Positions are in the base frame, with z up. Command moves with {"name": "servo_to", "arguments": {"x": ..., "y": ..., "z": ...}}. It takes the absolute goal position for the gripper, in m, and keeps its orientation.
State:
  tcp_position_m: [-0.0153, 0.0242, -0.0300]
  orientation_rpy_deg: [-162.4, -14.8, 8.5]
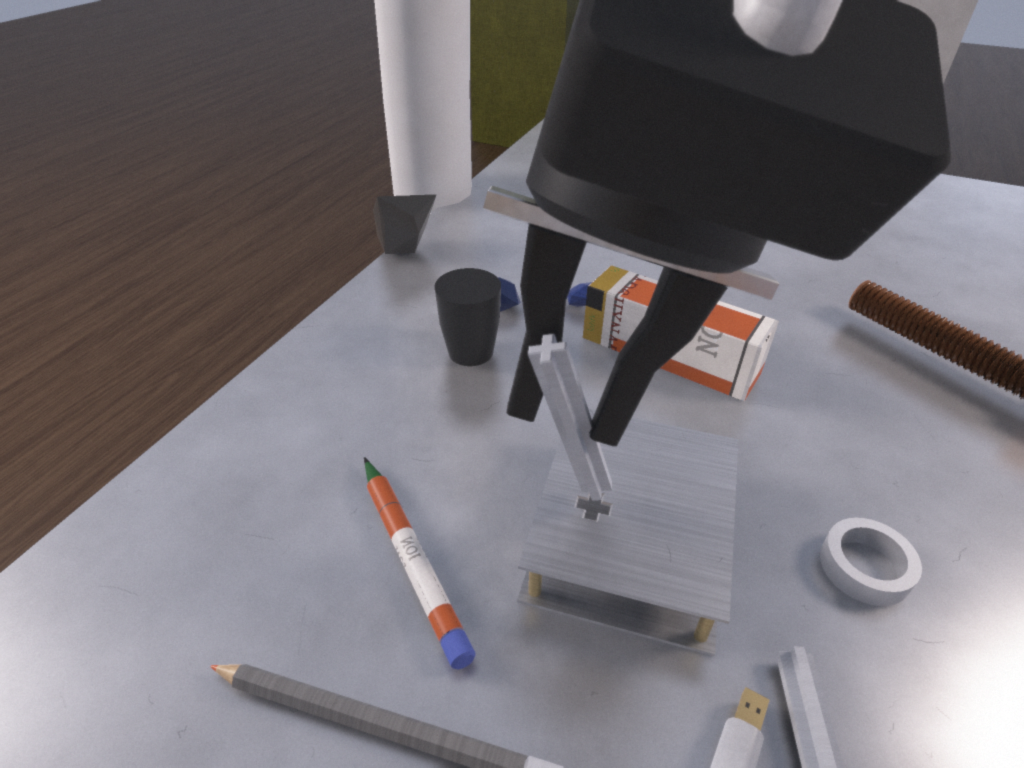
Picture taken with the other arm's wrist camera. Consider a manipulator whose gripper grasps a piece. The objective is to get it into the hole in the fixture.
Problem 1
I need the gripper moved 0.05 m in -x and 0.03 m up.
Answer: {"name": "servo_to", "arguments": {"x": -0.0653, "y": 0.0242, "z": 0.0000}}

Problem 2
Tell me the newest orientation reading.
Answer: [-162.4, -14.8, 8.5]
